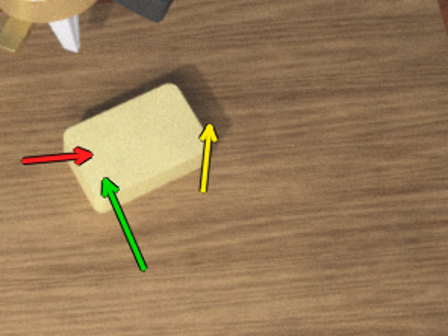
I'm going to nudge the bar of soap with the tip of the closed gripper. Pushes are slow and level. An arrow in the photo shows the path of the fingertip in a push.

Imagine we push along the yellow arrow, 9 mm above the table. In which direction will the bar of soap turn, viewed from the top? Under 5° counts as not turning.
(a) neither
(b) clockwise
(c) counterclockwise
c
